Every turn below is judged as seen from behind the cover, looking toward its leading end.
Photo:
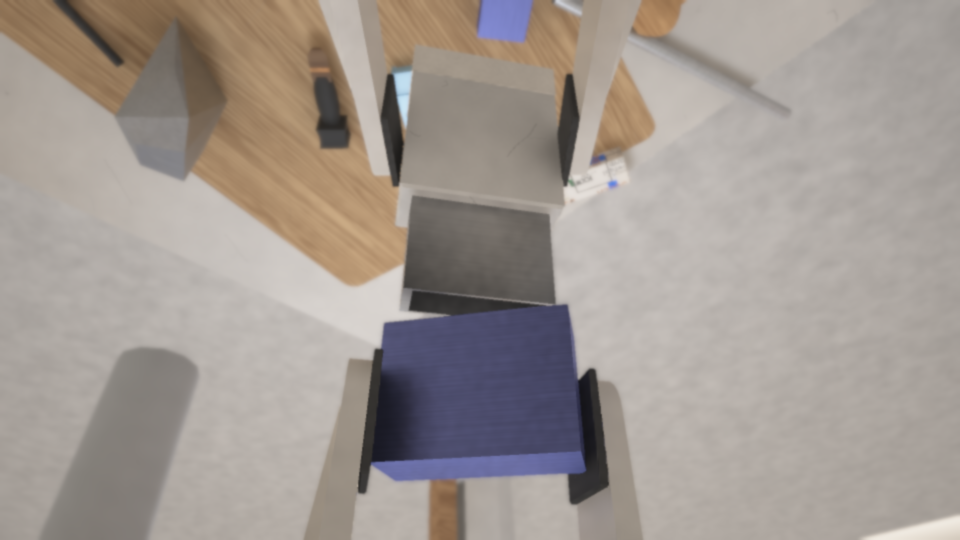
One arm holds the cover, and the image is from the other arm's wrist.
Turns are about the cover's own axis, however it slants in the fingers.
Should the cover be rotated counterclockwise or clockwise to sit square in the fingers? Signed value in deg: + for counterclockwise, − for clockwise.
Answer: -24
